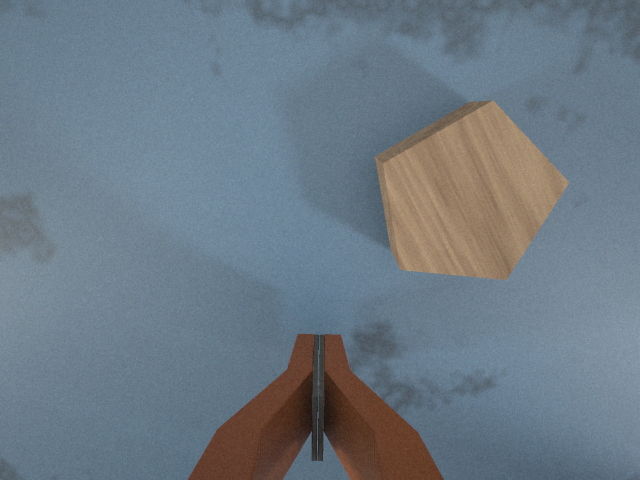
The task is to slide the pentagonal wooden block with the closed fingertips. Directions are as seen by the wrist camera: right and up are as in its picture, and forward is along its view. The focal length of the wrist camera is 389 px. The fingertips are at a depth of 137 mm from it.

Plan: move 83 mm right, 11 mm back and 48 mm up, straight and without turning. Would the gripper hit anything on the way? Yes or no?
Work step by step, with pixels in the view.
Path of the gripper's tip: (318, 363) to (574, 226)
Height above the table: 12 mm to 7 mm
After 47 mm, a finger hits the pentagonal wooden block at (480, 276).
Answer: Yes
